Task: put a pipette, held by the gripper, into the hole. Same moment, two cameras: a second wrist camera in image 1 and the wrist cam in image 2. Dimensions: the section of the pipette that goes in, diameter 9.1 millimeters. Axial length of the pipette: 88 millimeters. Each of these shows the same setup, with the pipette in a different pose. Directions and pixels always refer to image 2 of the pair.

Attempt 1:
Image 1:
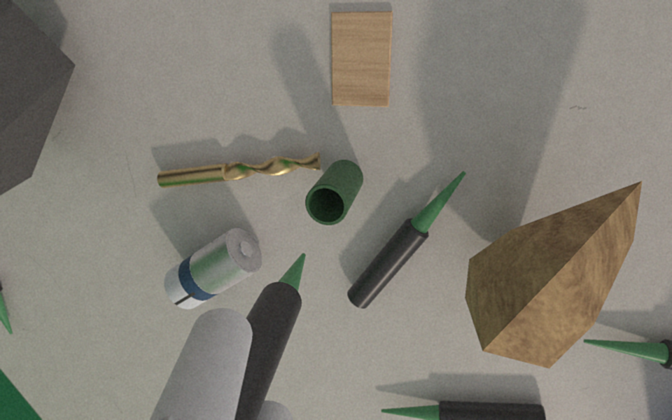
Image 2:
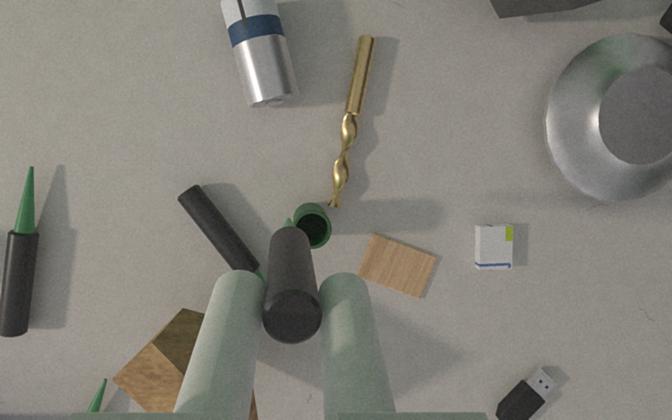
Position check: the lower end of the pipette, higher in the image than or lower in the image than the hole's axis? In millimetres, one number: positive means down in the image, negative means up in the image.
-8
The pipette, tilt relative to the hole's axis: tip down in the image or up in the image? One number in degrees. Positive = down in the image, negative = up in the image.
-7
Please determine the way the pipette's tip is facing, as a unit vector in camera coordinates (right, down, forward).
[-0.10, -0.23, 0.97]

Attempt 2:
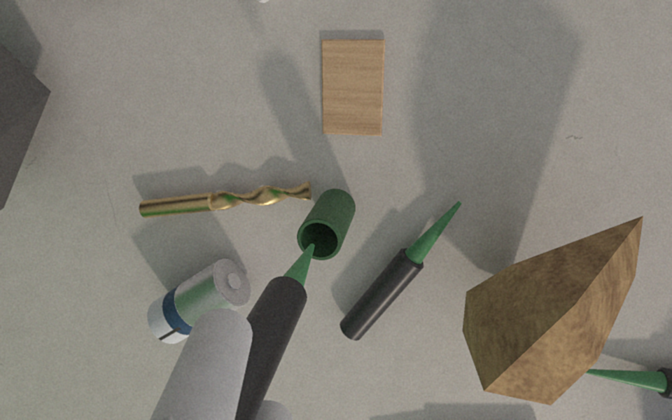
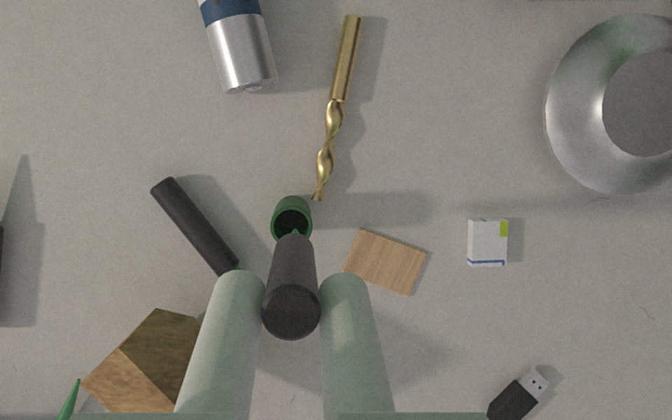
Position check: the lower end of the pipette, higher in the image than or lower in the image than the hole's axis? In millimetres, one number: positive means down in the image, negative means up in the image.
0
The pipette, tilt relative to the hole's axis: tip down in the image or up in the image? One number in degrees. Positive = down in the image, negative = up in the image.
0
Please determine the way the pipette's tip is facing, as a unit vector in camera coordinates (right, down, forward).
[-0.07, -0.17, 0.98]

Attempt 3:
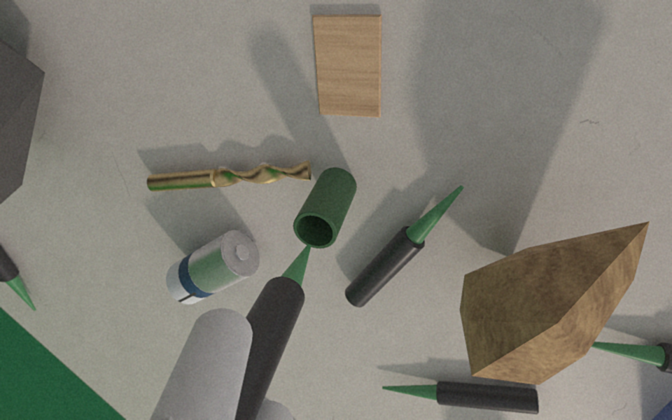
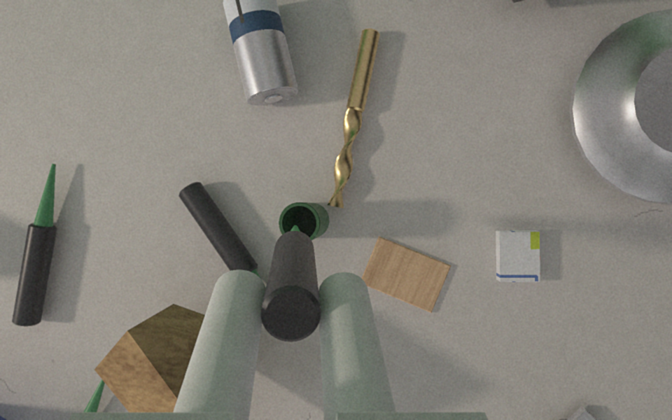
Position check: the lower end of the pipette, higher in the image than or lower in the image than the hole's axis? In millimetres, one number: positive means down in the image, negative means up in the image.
1
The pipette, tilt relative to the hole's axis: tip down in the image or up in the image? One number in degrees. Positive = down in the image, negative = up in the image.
-10
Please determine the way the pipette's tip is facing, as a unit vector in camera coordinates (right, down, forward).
[-0.07, -0.19, 0.98]

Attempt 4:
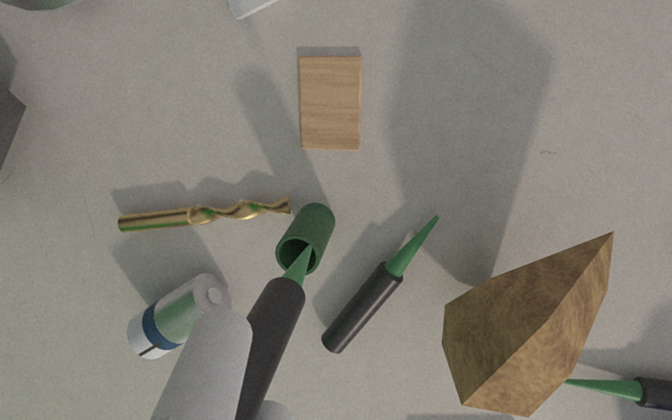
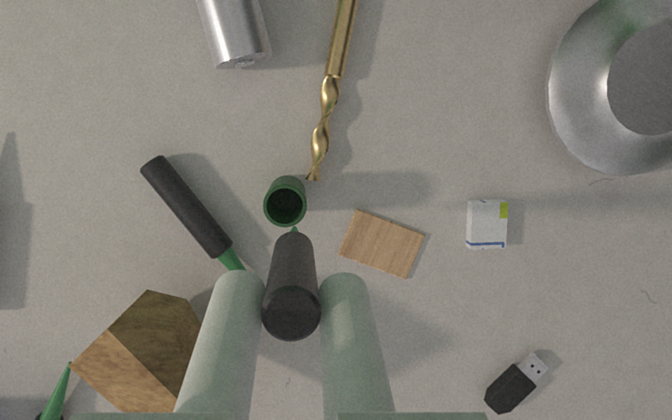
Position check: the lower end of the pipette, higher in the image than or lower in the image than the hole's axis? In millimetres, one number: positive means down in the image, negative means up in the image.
8
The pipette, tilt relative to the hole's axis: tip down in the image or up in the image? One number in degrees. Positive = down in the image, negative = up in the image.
0
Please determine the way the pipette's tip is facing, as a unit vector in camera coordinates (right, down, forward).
[-0.07, -0.18, 0.98]

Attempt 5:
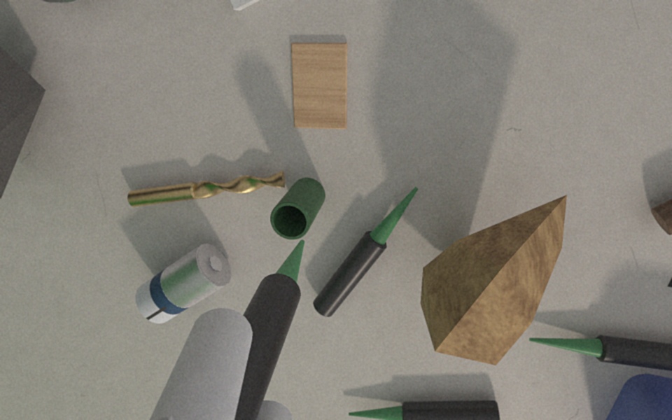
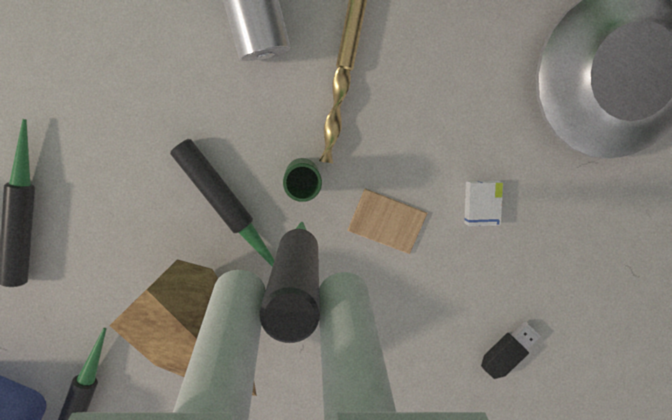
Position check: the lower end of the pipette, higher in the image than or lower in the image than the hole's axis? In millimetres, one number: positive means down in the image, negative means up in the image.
14
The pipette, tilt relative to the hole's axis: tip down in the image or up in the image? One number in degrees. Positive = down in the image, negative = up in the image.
-1
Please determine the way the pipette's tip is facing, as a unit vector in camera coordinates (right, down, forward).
[-0.04, -0.21, 0.98]
